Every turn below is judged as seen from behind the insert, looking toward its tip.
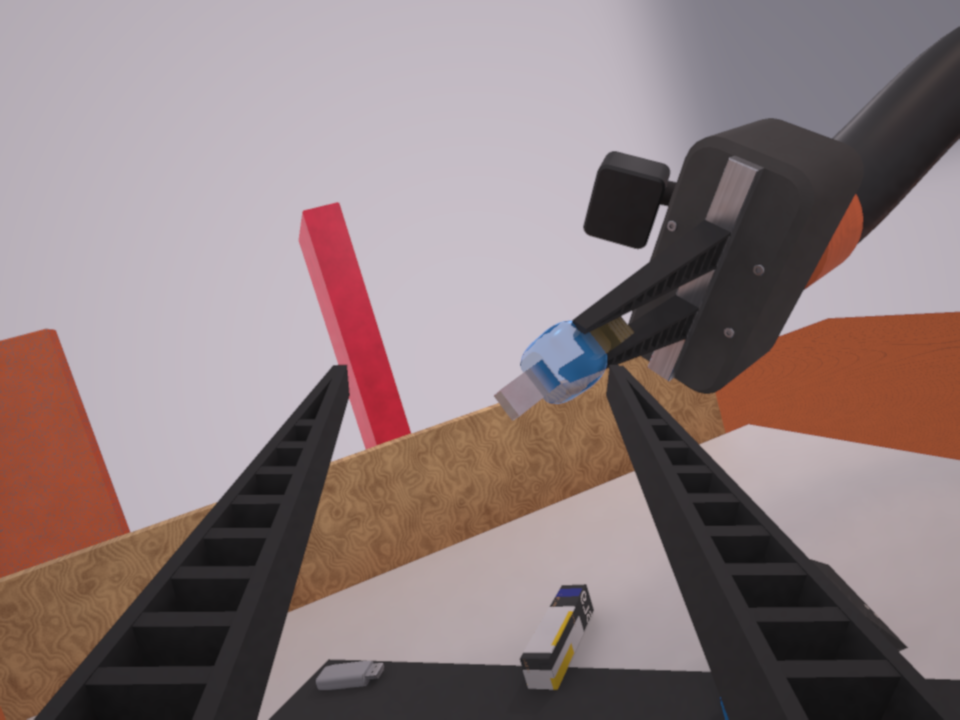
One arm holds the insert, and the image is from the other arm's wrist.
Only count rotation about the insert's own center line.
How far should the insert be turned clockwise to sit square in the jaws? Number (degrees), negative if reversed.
28.5
